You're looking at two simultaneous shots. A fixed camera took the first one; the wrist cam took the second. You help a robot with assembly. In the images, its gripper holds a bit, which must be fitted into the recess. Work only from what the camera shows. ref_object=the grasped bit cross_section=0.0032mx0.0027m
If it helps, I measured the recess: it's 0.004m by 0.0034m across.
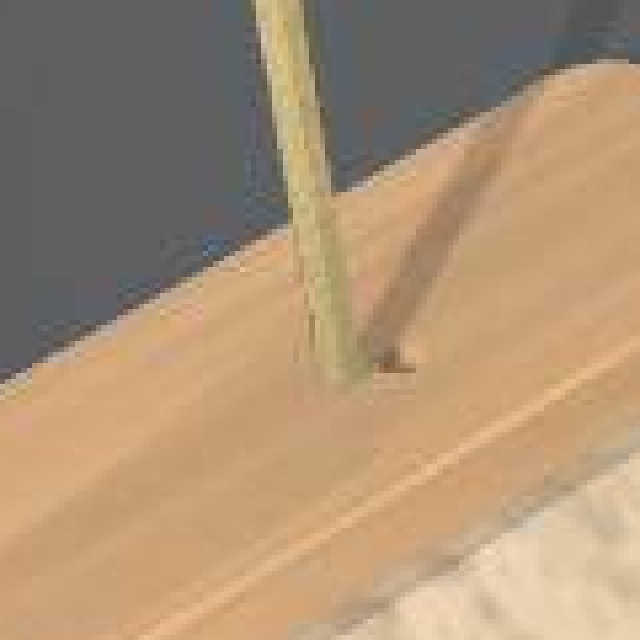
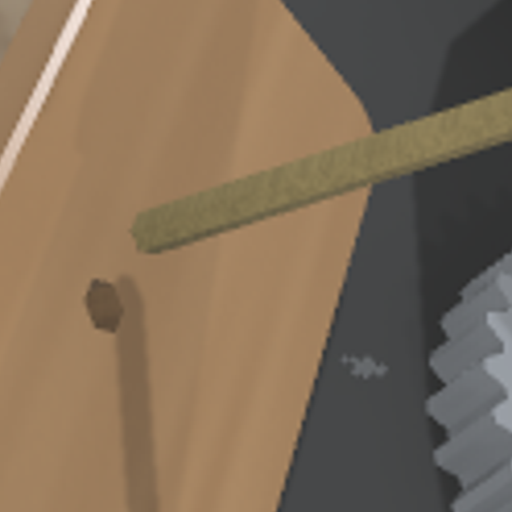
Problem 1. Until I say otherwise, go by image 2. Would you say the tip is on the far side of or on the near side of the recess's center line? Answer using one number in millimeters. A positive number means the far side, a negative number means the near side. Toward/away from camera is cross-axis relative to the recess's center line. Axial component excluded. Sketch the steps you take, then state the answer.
Image 2: tip at (144, 234), recess at (104, 305)
Image 1: tip at (340, 375), recess at (403, 358)
Let g be the gap along the axis, d the offset away from image 2's camera, and s the offset downward in image 2
s ≈ -3.6 mm
In image 2 it looks 3.8 mm out along the axis: 0.8 g + 0.6 d + 0.01 s = 3.8
In image 1 it looks -4.2 mm across the axis (right is positive): -1.0 d + 0.05 s = -4.2
Solving: g = 1.8 mm, d = 4.0 mm
Answer: 4.0

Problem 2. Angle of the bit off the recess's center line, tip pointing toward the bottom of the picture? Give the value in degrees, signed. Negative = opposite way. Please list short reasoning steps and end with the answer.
Tip at (144, 234)
20 mm back along its center line: (388, 154)
If it were straight, that would be at (392, 147)
The difference has a component of 5.7 px toward the bottom of the picture
At about 15.19 px/mm, that's 5.7 / 15.19 = 0.4 mm
Its rear end leans asin(0.4 / 20) = 1° that way, so its tip points toward the top of the picture
Answer: -1

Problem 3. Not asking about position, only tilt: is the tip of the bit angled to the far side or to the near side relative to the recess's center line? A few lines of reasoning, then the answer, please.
If it were straight, the bit would be seen about 55° from end-on
It's seen about 53° from end-on
Its rear end leans 55 - 53 = 2° to the near side, so its tip points to the far side
Answer: far side

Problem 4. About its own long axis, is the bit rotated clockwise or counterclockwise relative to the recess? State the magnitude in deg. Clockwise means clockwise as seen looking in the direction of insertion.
counterclockwise, 3 deg
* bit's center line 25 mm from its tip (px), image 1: (282, 34)
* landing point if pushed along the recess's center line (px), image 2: (123, 241)
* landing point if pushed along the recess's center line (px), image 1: (345, 397)

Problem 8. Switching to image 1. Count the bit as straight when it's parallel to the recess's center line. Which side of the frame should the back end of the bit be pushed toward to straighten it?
Left

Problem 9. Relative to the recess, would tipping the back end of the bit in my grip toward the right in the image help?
No

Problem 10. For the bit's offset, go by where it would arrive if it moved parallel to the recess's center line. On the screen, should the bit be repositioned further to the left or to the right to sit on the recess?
It should be repositioned further to the right.

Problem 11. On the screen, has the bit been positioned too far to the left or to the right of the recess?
It has been positioned too far to the left.

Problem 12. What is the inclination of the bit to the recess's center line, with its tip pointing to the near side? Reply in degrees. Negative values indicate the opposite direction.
1
